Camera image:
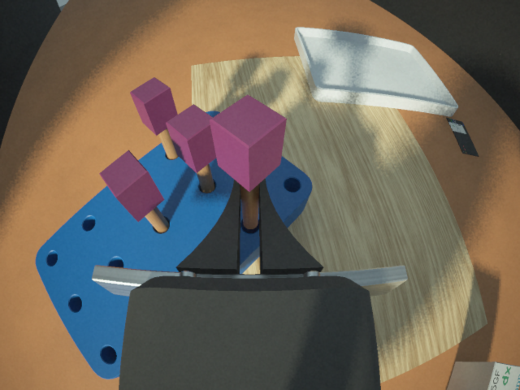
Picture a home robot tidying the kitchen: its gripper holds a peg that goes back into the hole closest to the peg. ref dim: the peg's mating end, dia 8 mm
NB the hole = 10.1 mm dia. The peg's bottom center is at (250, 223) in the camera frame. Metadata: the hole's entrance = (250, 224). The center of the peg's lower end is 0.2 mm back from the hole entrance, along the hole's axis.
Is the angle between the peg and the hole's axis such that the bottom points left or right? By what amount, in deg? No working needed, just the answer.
right, 0.7°

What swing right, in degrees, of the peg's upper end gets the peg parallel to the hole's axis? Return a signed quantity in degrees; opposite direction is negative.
0.7

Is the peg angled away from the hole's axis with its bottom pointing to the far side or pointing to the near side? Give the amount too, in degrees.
0.0°
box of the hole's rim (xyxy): [241, 216, 259, 233]
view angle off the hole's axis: 22.1°
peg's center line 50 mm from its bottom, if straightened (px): (250, 172)

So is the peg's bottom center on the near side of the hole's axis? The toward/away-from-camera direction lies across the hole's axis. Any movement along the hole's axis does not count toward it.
no
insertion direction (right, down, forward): [0.00, 0.47, 0.88]
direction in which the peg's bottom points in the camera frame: [0.01, 0.47, 0.88]
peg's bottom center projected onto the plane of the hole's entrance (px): (250, 223)
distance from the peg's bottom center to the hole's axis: 1 mm
